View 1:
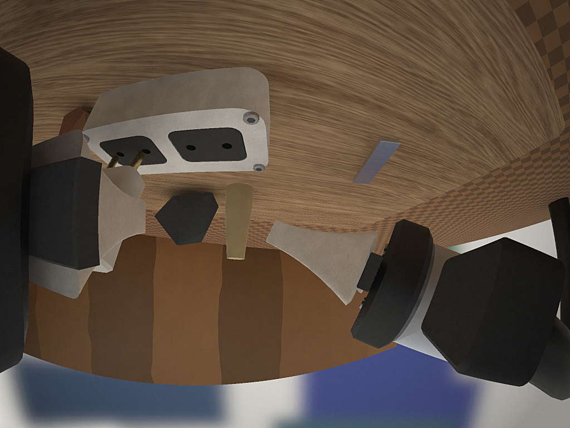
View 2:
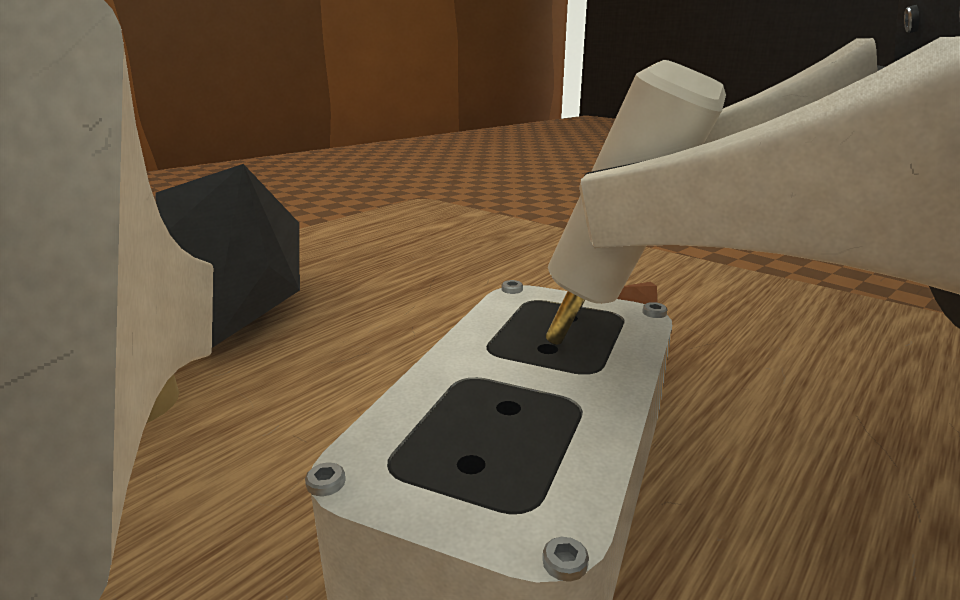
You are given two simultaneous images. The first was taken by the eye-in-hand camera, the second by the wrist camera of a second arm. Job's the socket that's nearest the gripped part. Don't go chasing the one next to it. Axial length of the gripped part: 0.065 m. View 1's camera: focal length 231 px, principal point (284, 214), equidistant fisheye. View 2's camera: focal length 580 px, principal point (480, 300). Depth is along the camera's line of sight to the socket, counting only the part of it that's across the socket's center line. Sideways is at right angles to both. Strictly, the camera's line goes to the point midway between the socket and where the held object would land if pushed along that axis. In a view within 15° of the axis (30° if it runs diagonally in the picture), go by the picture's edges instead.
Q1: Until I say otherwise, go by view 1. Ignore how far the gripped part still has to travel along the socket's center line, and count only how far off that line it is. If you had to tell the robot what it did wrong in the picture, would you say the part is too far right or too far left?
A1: I'd say it's too far left.
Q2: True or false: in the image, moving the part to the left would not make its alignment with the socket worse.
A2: False
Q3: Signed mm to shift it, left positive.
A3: -2 mm
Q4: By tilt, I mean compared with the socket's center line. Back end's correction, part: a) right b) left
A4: a
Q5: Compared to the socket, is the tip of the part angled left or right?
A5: Right.
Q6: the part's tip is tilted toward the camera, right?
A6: no
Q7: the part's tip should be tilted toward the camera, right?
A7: yes
